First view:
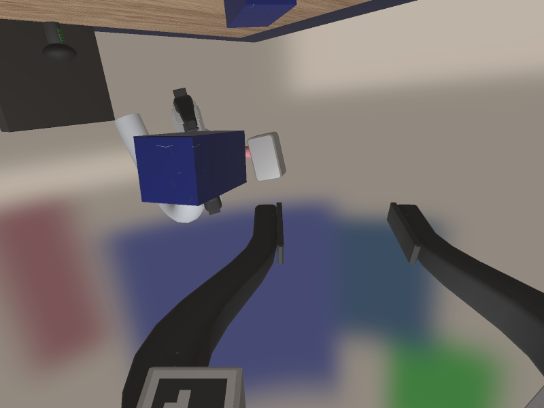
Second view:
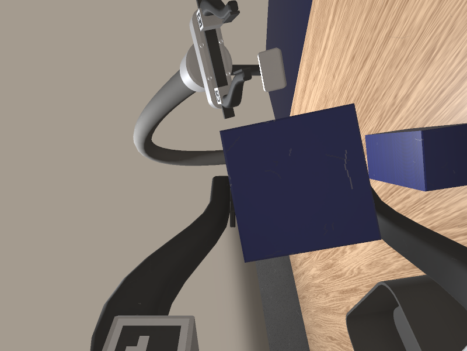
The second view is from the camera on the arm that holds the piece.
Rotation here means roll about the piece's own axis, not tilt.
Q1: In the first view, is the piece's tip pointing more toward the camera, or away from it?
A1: Toward
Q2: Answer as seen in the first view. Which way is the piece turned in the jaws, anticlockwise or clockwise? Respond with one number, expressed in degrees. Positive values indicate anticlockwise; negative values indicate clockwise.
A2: -11
